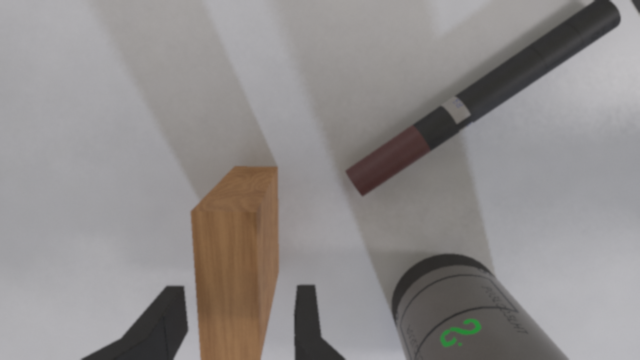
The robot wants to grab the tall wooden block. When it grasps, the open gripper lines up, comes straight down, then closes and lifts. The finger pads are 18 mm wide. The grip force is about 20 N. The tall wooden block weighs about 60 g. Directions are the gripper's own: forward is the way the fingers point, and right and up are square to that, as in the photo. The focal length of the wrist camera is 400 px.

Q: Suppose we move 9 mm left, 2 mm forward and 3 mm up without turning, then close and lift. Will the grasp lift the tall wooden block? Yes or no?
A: No

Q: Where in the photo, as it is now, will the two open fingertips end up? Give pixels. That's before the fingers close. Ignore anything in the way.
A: (161, 299) and (270, 298)

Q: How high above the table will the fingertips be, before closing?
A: 77 mm
